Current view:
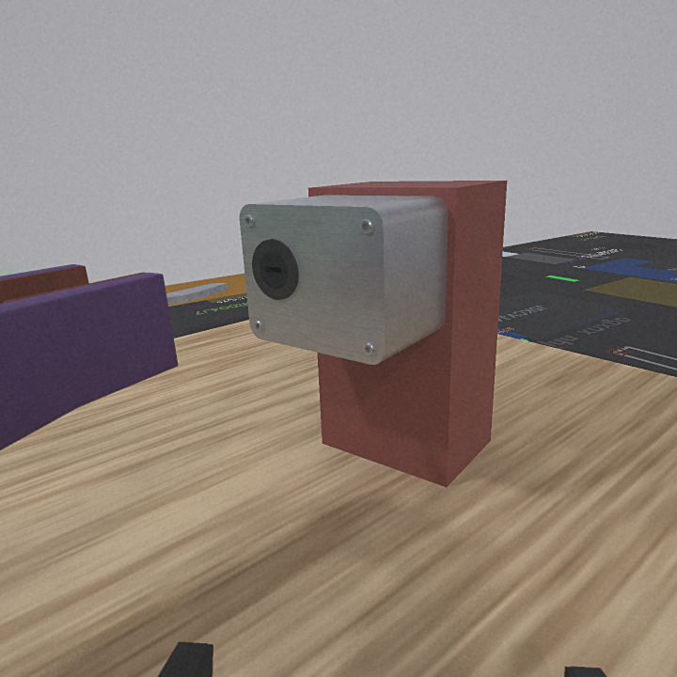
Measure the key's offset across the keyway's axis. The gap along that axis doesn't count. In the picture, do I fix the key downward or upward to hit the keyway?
Fix it upward in the picture.
